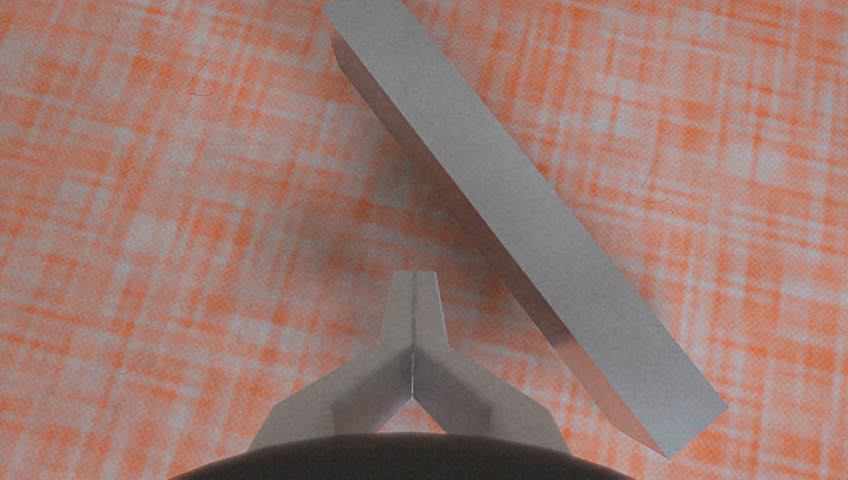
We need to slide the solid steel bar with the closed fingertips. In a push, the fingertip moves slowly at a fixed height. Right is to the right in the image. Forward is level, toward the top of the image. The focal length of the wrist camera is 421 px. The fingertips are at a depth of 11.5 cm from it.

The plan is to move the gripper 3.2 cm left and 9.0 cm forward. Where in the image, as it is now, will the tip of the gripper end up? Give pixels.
[312, 0]

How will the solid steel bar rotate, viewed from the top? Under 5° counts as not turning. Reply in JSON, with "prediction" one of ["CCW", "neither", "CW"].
{"prediction": "neither"}
